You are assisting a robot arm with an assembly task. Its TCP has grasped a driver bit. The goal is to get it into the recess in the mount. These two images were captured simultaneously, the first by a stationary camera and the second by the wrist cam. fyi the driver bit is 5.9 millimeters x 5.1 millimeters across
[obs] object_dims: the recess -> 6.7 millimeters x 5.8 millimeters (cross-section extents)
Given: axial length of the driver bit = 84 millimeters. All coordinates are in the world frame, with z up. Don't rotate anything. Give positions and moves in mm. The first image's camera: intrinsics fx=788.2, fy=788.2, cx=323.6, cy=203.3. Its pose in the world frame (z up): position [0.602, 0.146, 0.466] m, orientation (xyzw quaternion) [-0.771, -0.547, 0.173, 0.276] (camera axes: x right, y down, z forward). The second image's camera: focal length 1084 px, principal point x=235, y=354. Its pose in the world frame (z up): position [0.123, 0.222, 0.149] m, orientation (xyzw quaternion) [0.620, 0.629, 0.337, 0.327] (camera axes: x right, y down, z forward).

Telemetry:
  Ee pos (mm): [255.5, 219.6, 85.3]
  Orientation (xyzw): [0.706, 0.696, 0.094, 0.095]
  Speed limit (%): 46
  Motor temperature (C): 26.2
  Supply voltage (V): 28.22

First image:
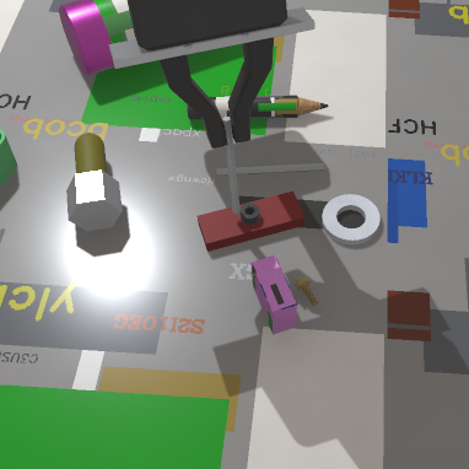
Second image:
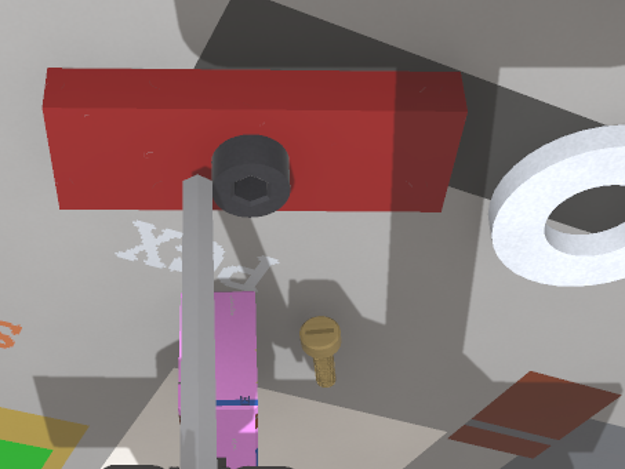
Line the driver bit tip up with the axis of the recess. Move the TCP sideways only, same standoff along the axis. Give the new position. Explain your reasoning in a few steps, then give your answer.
Now at [255.5, 219.6, 85.3]
Move by [1.8, 9.5, 0.0]
x: 255.5 + 1.8 = 257.3
y: 219.6 + 9.5 = 229.1
z: 85.3 + 0.0 = 85.3
Final answer: [257.3, 229.1, 85.3]
